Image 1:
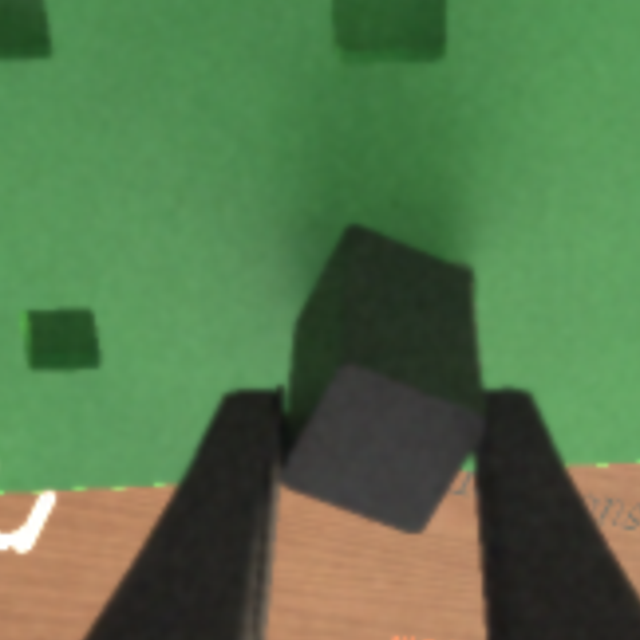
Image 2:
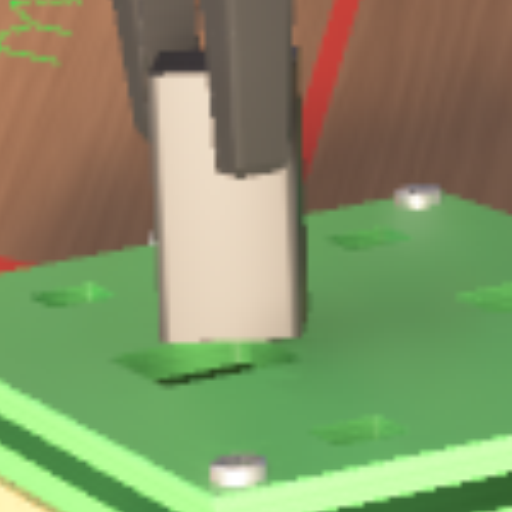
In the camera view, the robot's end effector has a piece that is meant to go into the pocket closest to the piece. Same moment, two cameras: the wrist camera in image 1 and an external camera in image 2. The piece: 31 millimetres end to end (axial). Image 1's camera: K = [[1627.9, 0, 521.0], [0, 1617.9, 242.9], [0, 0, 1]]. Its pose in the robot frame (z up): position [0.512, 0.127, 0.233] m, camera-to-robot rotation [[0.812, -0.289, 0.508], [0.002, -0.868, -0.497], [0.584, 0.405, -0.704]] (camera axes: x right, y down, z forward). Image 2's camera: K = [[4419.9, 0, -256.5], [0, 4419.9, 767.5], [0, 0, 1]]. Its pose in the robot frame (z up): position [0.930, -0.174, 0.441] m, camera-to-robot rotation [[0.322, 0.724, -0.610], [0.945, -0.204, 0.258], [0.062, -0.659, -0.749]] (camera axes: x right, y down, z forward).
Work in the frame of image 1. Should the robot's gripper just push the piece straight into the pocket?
No. Swing the piece's back end 2° away from the viewer, pivoting on its tip. Roll it 28° anticlockwise, as seen from its back end. Shift the piece 2.4 mm to the right and 5.1 mm away from the viewer. Then slide it straight in.

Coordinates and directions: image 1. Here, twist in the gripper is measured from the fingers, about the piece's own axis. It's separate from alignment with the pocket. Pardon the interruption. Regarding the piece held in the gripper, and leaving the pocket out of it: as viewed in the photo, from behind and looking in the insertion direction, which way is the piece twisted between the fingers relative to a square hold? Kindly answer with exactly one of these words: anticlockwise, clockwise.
clockwise

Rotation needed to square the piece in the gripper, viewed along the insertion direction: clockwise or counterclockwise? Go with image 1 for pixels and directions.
Counterclockwise

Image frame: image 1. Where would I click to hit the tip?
[383, 302]

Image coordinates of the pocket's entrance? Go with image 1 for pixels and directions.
[403, 325]

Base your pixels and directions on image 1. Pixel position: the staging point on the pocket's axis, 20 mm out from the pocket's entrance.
[405, 422]

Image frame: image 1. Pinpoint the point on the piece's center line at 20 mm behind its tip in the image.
[382, 393]

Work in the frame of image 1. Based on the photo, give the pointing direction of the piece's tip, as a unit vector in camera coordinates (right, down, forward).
[-0.07, -0.46, 0.88]

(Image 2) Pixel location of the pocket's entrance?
[204, 358]

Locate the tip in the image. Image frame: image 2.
[235, 325]

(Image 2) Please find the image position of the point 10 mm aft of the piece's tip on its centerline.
[231, 241]

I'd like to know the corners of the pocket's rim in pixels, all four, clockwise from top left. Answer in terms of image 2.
[105, 358], [242, 330], [306, 359], [165, 387]

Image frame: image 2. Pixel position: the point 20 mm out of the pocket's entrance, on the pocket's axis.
[190, 190]

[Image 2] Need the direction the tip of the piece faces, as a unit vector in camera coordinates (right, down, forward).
[0.08, 0.95, 0.31]

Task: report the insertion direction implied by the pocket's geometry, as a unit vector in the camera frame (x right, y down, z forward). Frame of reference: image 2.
[0.12, 0.94, 0.32]

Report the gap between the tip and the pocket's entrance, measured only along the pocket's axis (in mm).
2.7

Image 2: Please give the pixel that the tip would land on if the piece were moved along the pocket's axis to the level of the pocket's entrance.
[237, 347]

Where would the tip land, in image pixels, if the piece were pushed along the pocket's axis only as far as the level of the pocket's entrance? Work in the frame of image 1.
[382, 290]

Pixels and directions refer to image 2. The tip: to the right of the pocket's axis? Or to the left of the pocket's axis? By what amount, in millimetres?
3.9 mm right

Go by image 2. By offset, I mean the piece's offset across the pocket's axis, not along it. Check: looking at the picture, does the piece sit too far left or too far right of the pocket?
Too far right
